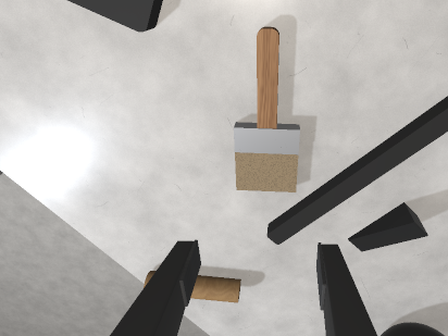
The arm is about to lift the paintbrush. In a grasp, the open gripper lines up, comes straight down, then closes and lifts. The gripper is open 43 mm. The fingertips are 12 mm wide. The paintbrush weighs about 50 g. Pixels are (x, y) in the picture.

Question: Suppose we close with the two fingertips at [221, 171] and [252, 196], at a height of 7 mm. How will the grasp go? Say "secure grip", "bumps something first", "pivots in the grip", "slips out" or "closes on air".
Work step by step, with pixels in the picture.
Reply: Way in: clear.
The fingers overlap it by 5 mm from their tips.
They meet a corner or a slope.
That's too steep for friction to hold.
Answer: slips out
